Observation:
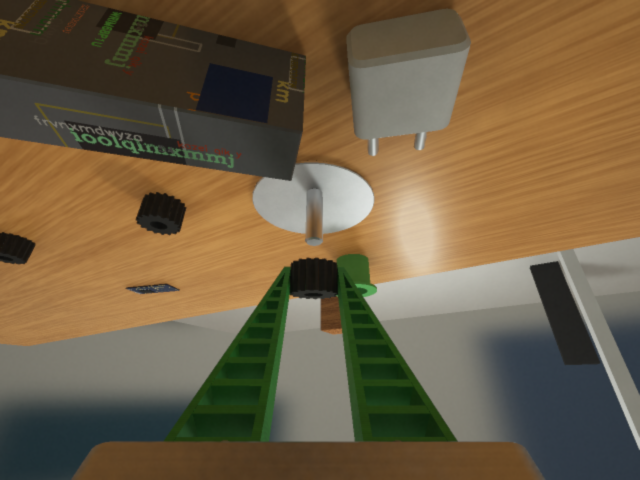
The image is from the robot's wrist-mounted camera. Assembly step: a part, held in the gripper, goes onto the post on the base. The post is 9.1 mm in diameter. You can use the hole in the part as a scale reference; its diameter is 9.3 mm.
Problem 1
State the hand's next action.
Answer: Tilt the part's rear end 6.0° closer to the camera, pivoting on its leading end. Move the part 4.9 mm closer to the camera. Then slide it straight on.
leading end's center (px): (314,264)
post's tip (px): (314,242)
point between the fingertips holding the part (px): (314,275)
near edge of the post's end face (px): (314,239)
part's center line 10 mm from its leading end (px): (313,284)
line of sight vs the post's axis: 62.7°
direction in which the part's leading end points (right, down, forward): [0.01, -0.93, 0.37]
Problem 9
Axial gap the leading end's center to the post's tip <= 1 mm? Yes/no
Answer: no
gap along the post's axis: 10.2 mm
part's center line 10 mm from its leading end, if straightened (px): (313,283)
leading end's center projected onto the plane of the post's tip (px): (314,246)
